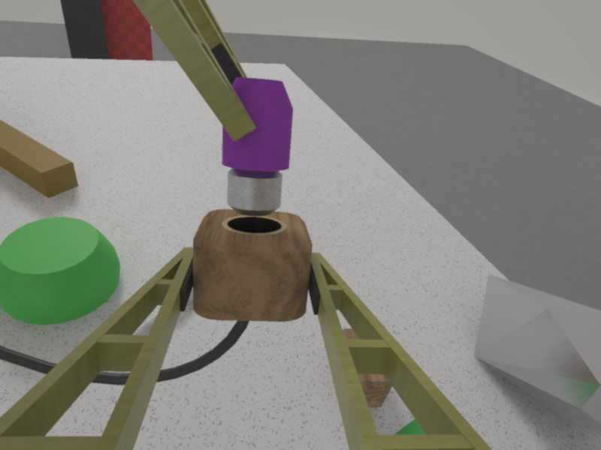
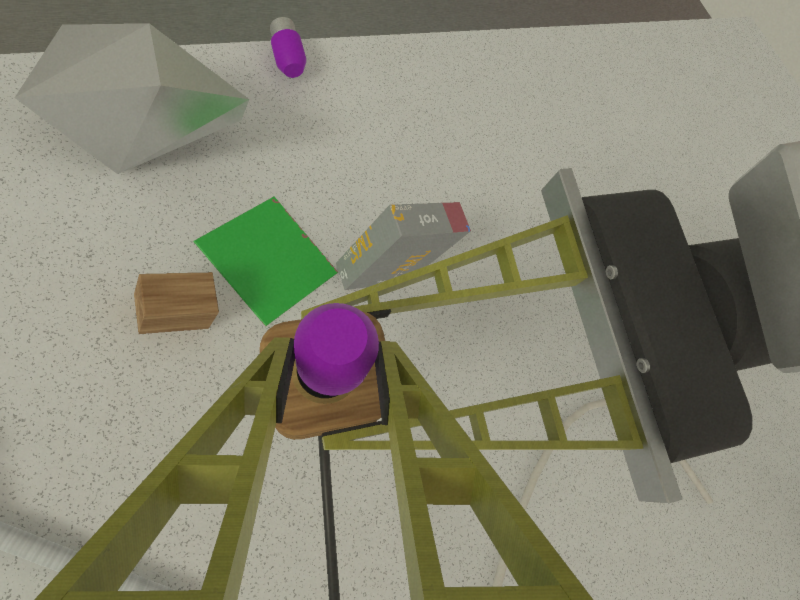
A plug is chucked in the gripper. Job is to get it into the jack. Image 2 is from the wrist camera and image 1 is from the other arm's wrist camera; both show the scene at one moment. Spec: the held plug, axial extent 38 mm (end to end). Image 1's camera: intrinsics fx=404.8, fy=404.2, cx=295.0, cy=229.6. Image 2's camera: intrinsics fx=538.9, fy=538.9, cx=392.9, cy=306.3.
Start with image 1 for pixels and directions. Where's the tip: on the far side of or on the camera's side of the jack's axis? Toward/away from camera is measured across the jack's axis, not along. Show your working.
Tip at (253, 211), jack at (254, 224)
Gap along the axis ≈ 4.7 mm
Pushed straight in, it lands at (253, 225)
Its miss has a component of 1.3 px towards the camera
Scale that way ≈ 0.99 px/mm
Offset = 1.3 / 0.99 = 1.3 mm
Answer: Camera's side
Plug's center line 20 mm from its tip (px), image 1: (256, 144)
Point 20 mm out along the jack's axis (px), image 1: (257, 160)
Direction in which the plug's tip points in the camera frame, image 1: [-0.07, 0.95, 0.30]
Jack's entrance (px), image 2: (325, 369)
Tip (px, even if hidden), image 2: (331, 367)
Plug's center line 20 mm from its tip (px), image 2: (334, 353)
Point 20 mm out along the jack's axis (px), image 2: (329, 355)
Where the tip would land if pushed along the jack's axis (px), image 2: (330, 370)
